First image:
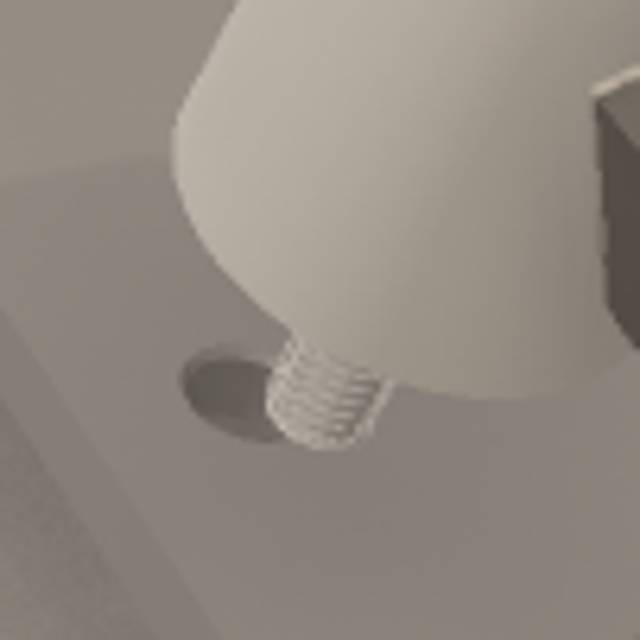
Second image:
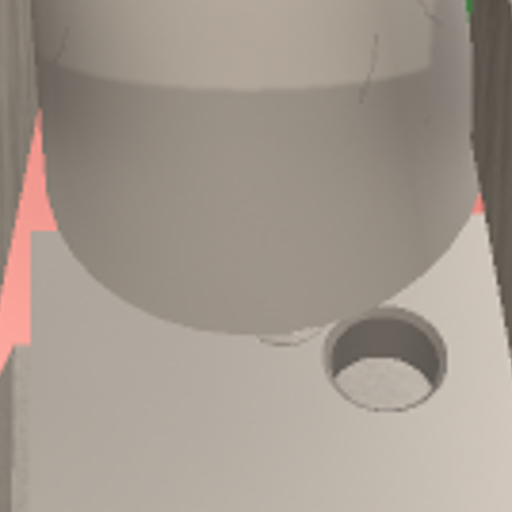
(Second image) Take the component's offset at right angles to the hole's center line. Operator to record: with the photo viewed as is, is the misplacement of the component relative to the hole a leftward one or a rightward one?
Leftward

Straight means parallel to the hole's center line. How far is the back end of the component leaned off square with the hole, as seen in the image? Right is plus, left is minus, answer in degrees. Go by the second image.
-5°
